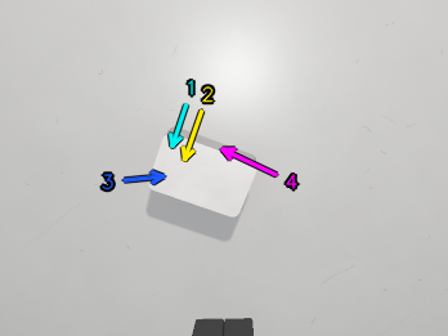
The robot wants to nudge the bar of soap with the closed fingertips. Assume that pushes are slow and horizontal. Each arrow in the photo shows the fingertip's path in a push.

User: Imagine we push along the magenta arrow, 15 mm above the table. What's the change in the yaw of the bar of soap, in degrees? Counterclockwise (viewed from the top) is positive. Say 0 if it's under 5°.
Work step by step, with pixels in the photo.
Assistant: The push goes from (275, 174) to (222, 149).
In the photo, it goes mostly left.
The center of mass is at (203, 171).
The push's line passes above the center of mass.
Pushing left, above the center of mass, turns it counterclockwise.
Answer: 31
